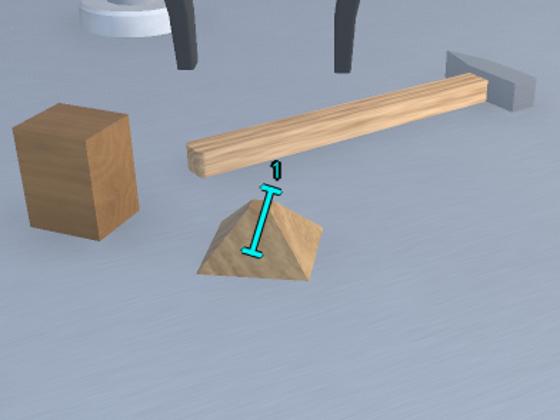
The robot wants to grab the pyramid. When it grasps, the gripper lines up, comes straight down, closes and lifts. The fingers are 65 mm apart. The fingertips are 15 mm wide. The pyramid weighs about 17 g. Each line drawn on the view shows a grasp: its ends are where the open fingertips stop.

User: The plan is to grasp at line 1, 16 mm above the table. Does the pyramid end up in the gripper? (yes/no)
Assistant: no
